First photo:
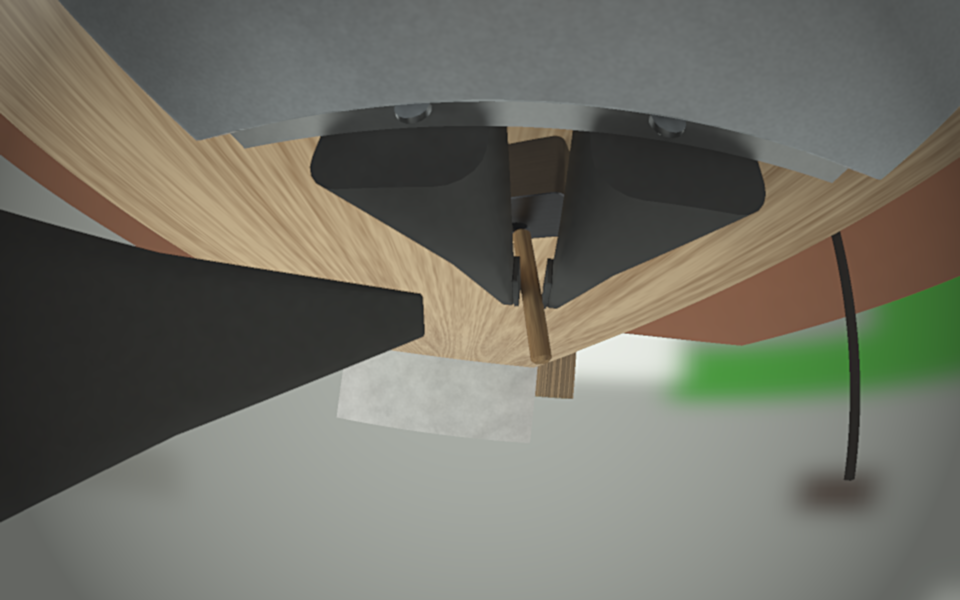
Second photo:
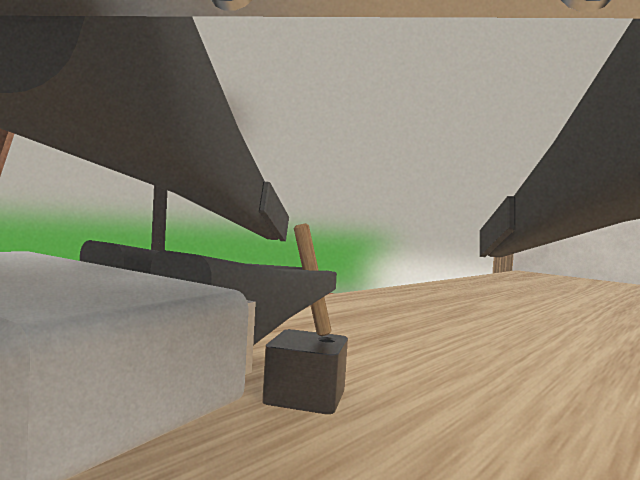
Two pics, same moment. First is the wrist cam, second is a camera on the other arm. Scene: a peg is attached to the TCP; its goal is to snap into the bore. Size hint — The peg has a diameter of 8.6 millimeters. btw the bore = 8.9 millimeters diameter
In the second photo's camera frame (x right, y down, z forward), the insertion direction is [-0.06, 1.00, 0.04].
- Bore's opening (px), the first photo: [518, 227]
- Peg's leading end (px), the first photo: [521, 232]
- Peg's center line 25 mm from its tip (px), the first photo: [528, 278]
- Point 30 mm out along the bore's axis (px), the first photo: [513, 287]
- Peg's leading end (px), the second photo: [324, 334]
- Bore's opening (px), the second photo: [327, 339]
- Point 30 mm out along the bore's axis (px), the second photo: [330, 286]
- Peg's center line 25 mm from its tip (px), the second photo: [315, 291]
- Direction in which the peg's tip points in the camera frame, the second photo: [0.21, 0.97, 0.08]
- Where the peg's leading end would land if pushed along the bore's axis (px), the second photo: [324, 339]
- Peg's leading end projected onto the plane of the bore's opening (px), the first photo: [521, 227]
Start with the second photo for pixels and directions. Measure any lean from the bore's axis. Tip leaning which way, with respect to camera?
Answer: Away from the camera.
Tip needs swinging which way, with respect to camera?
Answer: Toward the camera.
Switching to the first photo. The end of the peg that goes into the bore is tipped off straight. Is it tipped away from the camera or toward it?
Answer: away
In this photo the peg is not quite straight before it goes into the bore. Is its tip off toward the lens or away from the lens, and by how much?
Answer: Away from the lens, 11°
